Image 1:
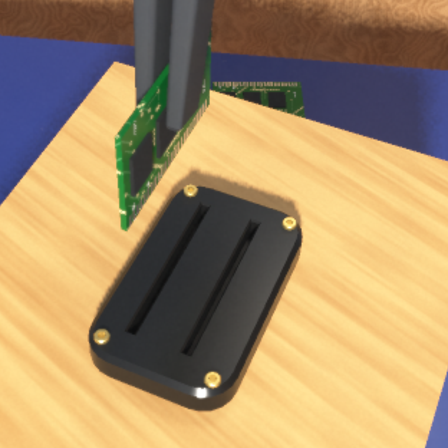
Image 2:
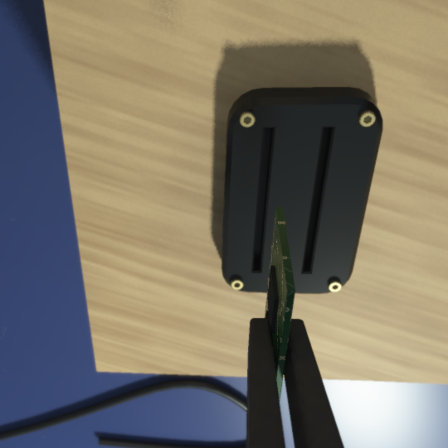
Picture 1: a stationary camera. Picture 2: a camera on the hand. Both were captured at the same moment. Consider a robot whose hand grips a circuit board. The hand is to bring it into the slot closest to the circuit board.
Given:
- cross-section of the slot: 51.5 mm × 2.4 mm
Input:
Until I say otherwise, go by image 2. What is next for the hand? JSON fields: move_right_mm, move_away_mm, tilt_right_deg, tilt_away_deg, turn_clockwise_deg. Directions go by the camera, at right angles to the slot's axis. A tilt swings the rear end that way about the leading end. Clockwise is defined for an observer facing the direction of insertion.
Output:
{"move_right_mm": 0.1, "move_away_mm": 0.0, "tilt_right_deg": 0, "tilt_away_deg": 0, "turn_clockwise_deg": 0}
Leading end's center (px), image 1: [168, 163]
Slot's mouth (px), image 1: [170, 264]
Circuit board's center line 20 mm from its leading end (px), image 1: [167, 106]
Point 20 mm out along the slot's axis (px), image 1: [169, 219]
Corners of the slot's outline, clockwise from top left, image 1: [201, 203], [208, 205], [134, 333], [126, 330]
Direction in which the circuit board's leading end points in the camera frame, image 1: [-0.02, 0.69, 0.72]
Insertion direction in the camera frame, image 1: [-0.02, 0.70, 0.72]
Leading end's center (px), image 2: [270, 290]
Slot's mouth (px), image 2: [262, 206]
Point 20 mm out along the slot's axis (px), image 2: [265, 242]
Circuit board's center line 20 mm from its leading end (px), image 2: [275, 343]
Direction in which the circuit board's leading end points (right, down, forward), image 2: [0.09, -0.64, 0.76]
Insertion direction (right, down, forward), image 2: [0.09, -0.64, 0.76]
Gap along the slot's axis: 42.6 mm
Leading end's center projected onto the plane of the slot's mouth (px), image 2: [261, 206]
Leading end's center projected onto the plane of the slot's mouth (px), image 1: [169, 264]
